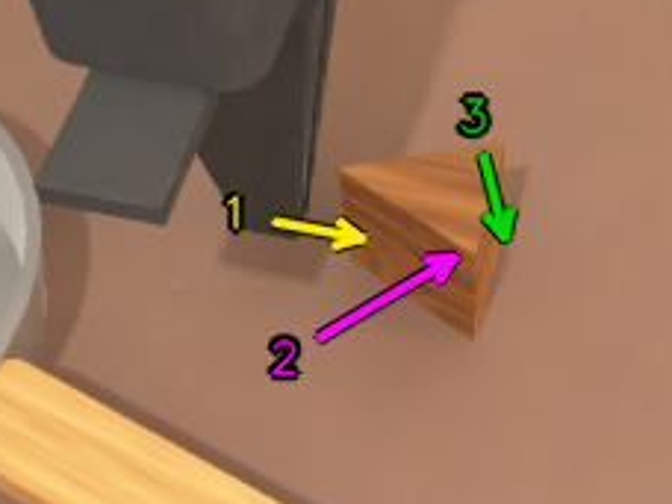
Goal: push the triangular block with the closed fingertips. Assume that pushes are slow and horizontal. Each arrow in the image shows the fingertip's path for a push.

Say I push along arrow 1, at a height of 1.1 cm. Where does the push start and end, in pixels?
From [275, 222] to [360, 238]

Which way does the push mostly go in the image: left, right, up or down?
right

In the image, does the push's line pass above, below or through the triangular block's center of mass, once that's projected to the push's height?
Through it

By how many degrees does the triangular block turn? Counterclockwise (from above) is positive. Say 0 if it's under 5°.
0
